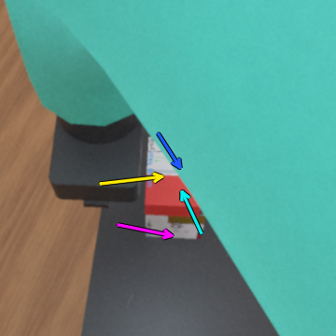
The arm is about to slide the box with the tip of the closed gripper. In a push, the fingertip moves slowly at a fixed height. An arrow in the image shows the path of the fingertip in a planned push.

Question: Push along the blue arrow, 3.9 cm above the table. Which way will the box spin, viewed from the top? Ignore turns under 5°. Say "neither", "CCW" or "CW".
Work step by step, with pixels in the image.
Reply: The push goes from (158, 133) to (180, 167).
In the image, it goes mostly down.
The center of mass is at (175, 190).
The push's line passes right of the center of mass.
Pushing down, right of the center of mass, turns it clockwise.
Answer: CW
